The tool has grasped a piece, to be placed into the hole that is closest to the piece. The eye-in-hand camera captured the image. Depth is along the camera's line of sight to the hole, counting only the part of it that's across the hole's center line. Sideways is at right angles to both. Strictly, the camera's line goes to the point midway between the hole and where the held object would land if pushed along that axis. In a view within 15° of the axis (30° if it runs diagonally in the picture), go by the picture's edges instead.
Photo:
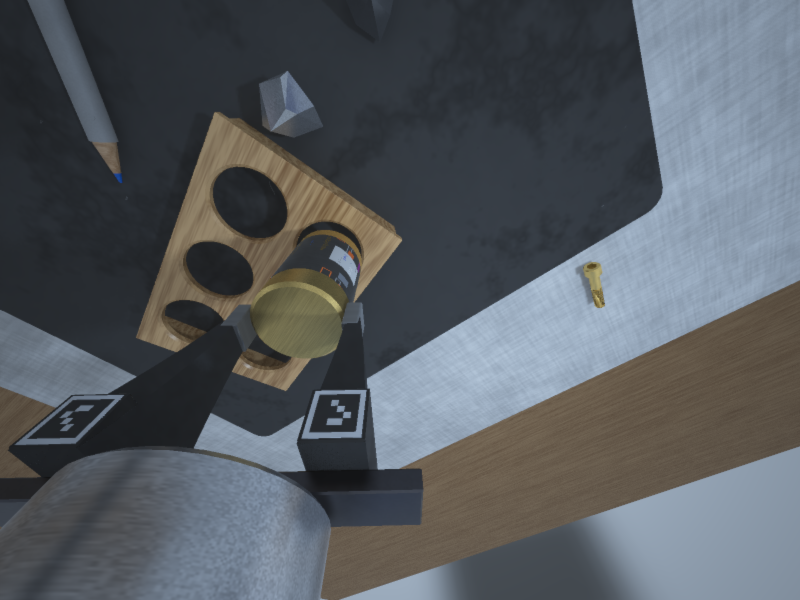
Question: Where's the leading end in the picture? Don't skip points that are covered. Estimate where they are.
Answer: (329, 260)

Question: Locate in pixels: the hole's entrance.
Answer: (328, 254)

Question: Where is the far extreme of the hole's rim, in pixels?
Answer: (321, 280)

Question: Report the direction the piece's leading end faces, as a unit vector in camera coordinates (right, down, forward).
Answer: [-0.02, -0.52, 0.85]

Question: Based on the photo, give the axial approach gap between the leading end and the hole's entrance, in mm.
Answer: 9

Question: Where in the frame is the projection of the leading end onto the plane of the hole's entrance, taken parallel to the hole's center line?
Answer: (331, 255)

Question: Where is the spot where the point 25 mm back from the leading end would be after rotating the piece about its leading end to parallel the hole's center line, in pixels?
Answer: (325, 275)

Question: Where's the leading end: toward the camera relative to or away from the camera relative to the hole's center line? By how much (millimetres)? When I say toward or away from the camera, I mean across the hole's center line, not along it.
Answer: 1 mm away

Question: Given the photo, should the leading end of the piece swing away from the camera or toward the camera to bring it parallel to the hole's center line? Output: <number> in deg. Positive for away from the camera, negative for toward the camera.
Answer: -1

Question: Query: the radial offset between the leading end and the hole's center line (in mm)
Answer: 2
